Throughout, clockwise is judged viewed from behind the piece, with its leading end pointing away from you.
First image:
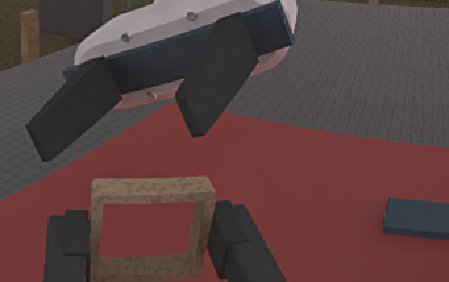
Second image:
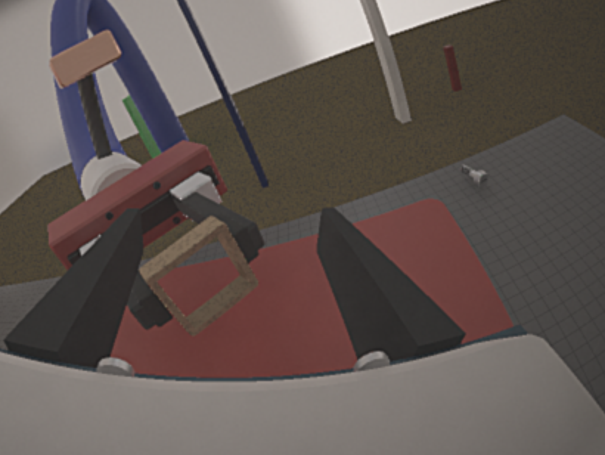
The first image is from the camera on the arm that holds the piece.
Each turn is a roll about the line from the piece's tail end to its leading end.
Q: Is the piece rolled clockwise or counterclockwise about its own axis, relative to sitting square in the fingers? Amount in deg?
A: 2° clockwise
